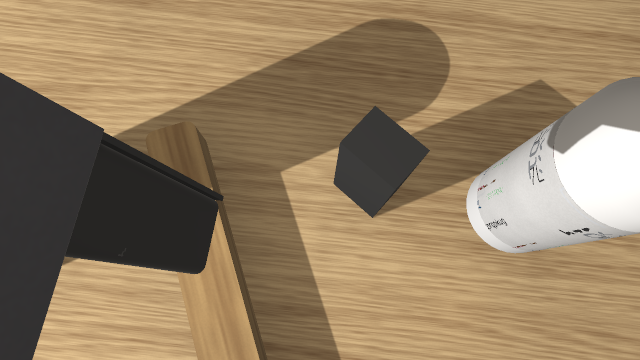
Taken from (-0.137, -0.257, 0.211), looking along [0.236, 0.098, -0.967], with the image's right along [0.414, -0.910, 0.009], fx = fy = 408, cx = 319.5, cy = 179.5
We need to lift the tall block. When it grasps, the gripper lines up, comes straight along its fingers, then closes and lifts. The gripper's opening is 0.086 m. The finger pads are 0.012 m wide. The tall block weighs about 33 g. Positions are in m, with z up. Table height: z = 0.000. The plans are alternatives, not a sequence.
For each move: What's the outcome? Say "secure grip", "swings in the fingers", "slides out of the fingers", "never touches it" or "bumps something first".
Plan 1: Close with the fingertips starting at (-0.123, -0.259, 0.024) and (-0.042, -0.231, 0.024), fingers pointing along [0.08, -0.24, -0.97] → slides out of the fingers
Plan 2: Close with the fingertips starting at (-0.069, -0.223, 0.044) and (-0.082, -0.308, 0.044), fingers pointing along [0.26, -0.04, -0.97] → secure grip
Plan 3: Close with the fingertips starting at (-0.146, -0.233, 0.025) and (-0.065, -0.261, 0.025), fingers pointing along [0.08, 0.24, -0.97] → secure grip
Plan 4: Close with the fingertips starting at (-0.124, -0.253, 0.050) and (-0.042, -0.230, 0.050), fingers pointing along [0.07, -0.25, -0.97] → slides out of the fingers
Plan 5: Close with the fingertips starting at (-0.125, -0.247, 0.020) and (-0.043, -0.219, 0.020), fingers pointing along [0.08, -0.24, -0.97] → never touches it
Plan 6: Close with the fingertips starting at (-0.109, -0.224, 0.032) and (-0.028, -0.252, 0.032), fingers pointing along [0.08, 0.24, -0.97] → secure grip
